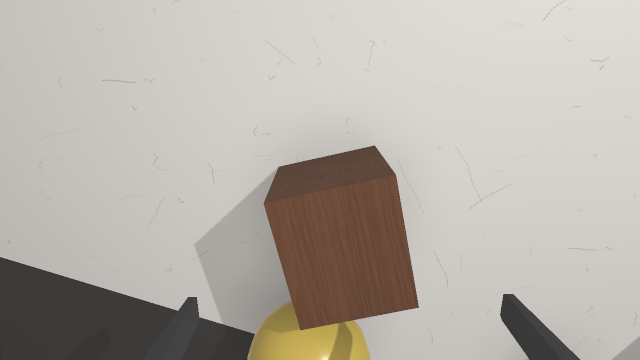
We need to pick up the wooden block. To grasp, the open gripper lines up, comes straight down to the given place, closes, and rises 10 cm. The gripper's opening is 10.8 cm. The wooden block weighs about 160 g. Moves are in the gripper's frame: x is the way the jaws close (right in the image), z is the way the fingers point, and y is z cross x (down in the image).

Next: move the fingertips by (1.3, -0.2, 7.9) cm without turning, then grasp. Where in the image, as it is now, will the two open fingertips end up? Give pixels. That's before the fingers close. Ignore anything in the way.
(264, 216) and (457, 214)

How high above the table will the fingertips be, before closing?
2.6 cm

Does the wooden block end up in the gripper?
Yes
